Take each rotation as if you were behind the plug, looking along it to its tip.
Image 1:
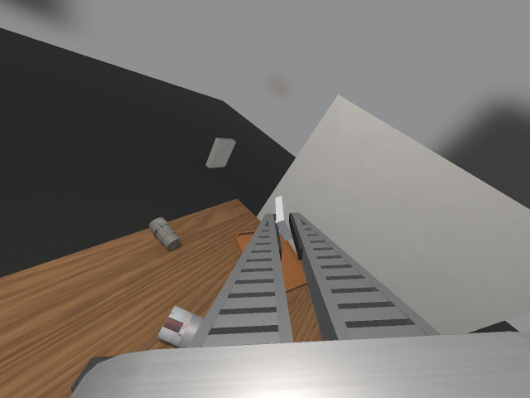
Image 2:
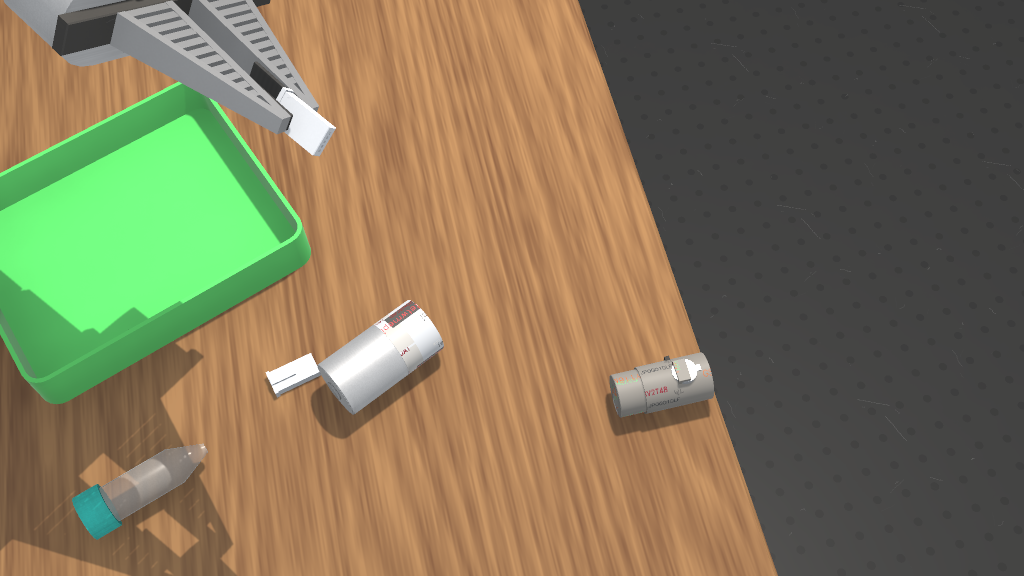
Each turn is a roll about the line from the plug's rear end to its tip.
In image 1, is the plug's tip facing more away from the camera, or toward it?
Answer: Away
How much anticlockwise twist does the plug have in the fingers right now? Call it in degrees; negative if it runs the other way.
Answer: +23
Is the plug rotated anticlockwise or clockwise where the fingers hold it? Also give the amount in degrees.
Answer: Anticlockwise, 23°
